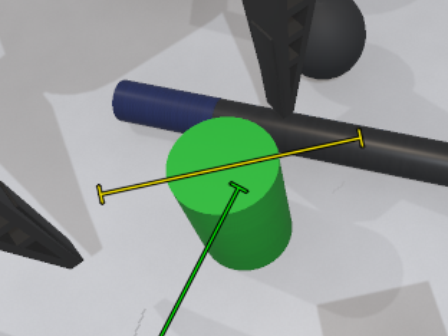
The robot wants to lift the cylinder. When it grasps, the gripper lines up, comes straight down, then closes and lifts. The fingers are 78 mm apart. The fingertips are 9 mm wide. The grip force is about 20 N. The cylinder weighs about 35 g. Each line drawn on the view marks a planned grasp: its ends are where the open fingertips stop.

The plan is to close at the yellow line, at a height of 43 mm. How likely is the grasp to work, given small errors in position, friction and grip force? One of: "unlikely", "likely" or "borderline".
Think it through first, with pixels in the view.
Open fingertips: [100, 194] and [360, 137]
Way in: clear.
The fingers overlap it by 3 mm from their tips.
Width at the pads: 32 mm
Once gripped, the pads press on it head-on.
Weight: about 35 g
Center of mass: [236, 199], 0 mm horizontally from the middle of where it's gripped
The pads can hold that.
Answer: likely
